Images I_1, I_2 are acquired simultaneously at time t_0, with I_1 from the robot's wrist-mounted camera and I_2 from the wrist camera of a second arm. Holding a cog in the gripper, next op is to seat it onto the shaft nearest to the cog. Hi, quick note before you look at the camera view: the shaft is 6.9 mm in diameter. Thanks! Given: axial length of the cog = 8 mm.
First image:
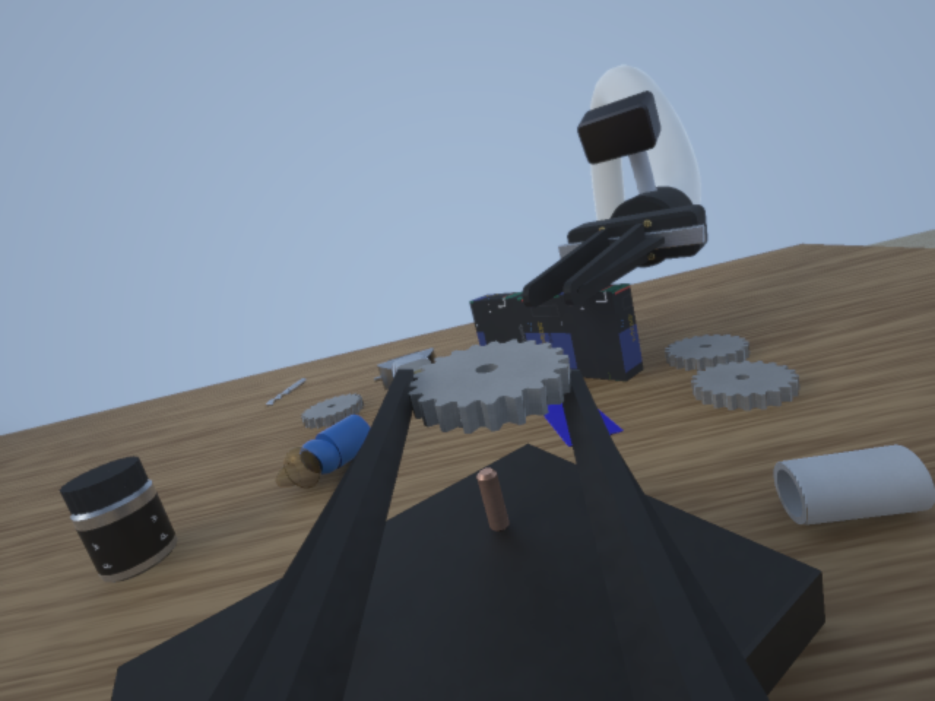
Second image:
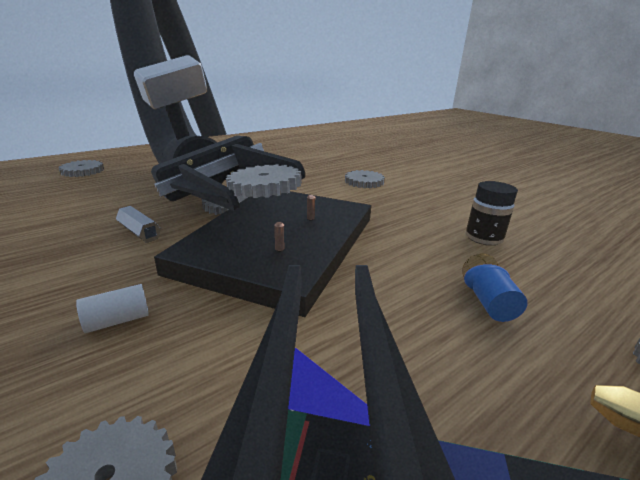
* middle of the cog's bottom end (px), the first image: (491, 391)
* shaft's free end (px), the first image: (485, 471)
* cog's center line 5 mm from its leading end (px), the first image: (488, 377)
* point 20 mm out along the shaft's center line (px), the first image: (472, 417)
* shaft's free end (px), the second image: (279, 223)
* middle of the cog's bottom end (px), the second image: (265, 185)
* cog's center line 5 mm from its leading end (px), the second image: (264, 178)
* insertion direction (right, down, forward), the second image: [-0.03, 0.88, 0.47]
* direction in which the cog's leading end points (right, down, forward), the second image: [0.06, 0.90, 0.44]
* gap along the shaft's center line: 28.7 mm
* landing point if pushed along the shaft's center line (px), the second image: (266, 224)
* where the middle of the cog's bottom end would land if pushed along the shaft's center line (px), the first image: (510, 472)

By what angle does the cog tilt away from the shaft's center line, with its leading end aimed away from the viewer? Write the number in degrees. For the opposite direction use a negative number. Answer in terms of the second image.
-2

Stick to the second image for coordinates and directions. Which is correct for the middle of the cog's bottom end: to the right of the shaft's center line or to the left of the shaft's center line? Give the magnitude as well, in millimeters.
9.1 mm left

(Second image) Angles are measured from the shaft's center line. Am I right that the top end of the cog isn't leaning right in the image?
Yes

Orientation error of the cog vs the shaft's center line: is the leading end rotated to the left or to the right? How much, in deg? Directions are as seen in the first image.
2 deg left

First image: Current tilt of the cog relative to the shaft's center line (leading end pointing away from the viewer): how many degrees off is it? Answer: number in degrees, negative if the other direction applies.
4

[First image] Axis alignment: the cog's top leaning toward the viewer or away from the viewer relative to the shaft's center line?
toward
